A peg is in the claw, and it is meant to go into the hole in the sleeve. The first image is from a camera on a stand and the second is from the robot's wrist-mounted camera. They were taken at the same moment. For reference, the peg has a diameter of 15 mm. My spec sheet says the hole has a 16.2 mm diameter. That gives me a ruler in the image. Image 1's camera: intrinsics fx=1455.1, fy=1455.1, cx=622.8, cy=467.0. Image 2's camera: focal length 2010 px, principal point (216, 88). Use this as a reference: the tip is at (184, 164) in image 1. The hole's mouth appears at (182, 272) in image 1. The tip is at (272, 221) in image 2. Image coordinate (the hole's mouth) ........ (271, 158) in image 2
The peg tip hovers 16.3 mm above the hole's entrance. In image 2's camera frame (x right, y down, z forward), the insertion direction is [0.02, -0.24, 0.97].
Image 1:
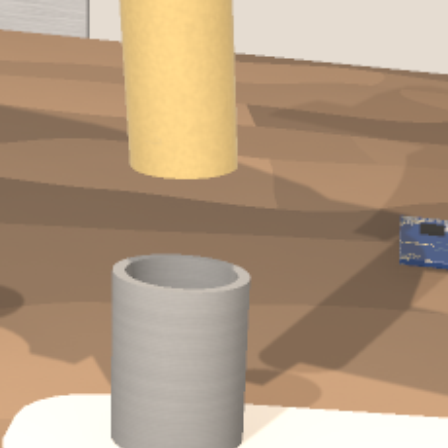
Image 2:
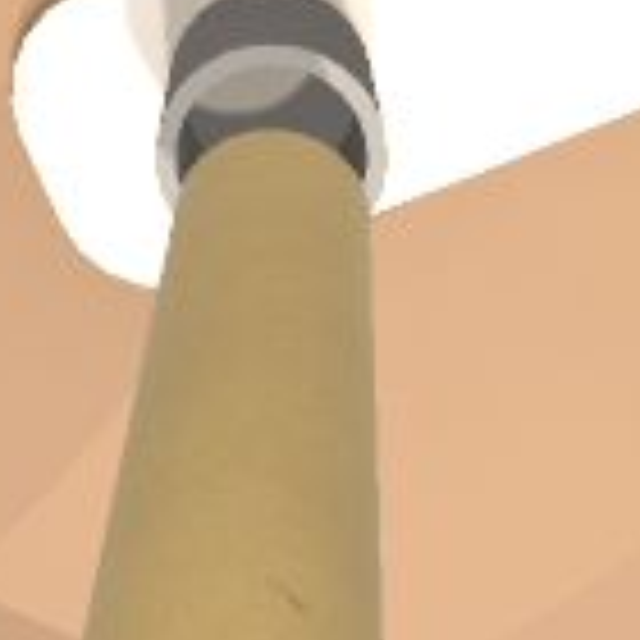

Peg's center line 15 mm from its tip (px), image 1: (179, 58)
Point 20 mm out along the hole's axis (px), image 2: (272, 232)
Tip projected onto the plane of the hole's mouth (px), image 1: (181, 273)
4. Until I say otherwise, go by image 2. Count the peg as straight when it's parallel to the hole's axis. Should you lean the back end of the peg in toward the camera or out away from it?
toward
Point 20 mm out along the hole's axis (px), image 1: (186, 138)
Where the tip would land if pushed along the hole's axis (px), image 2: (271, 162)
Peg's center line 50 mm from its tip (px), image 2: (239, 583)
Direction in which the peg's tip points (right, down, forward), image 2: [0.06, -0.32, 0.95]
